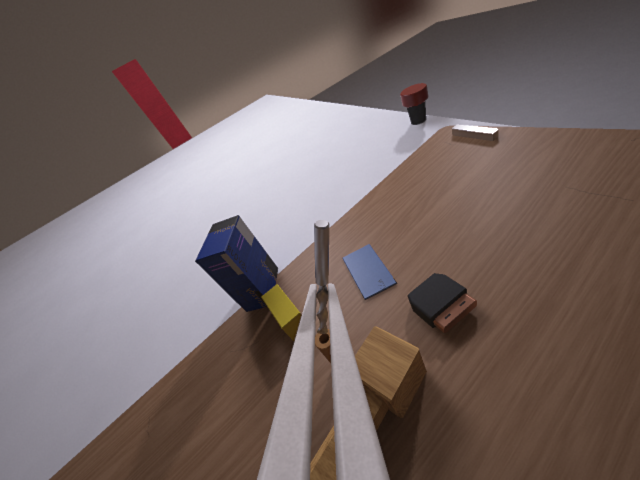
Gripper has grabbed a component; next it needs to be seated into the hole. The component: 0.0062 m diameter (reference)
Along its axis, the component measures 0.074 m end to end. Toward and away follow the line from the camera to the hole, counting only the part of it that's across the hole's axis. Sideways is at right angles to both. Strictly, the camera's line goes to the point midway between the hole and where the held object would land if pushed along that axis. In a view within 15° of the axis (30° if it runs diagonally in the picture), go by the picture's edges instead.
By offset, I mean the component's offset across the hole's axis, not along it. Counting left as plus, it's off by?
-1.5 mm
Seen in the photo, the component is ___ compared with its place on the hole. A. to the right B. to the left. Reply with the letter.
A
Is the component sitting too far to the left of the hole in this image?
No
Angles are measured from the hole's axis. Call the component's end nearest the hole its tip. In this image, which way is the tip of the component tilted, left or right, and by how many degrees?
Left, 20 degrees
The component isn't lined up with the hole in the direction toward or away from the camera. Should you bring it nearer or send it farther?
Farther
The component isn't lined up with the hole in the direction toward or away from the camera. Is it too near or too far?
Too near
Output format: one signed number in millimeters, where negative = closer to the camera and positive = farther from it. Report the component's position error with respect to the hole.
-1.3
